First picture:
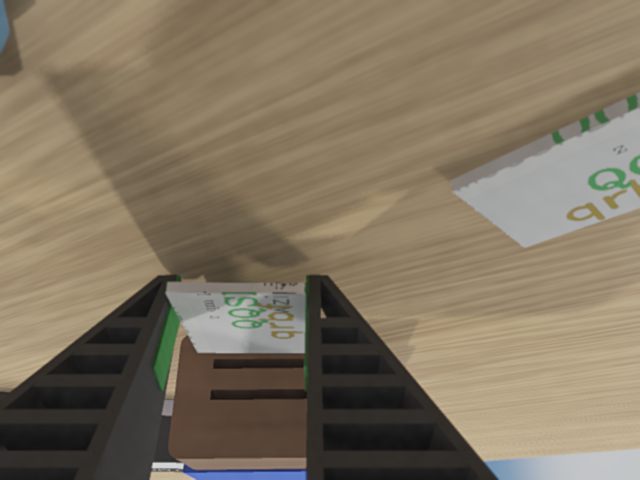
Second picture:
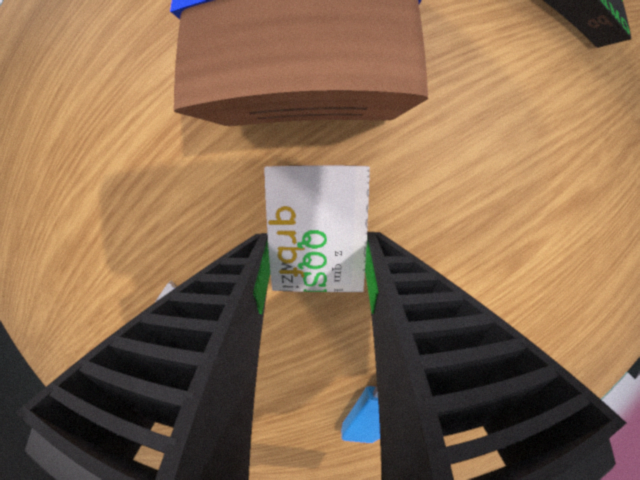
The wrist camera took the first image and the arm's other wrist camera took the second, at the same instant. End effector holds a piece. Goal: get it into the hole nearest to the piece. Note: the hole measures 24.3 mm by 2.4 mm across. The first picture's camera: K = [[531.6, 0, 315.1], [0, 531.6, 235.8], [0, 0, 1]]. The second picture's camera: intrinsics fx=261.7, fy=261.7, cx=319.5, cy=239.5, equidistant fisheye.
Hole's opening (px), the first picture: (263, 363)
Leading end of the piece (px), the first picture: (251, 348)
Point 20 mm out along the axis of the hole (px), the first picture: (254, 336)
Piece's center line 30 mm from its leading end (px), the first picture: (237, 292)
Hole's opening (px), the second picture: (309, 115)
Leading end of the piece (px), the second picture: (316, 165)
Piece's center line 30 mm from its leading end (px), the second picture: (317, 283)
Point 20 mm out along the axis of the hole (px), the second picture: (311, 200)
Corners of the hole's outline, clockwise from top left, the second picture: (255, 117), (363, 113), (362, 115), (258, 119)
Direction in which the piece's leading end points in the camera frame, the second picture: [0.00, -0.95, -0.31]
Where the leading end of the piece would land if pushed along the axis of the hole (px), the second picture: (315, 114)
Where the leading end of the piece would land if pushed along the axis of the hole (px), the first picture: (256, 363)
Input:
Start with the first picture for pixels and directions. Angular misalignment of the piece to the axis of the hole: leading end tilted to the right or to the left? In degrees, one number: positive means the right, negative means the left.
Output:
-1
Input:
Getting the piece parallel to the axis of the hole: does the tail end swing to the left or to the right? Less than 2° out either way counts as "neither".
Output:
neither
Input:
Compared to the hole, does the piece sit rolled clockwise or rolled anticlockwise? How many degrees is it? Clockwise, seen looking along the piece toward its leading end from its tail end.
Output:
Clockwise, 1°
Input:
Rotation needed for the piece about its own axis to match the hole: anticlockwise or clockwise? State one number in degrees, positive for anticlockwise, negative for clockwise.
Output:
1
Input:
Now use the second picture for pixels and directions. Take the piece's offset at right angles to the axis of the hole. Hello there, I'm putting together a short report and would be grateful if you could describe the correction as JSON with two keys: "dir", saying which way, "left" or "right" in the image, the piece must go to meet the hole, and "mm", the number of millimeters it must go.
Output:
{"dir": "left", "mm": 1.5}
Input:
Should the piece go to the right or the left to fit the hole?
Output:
It should go to the left.
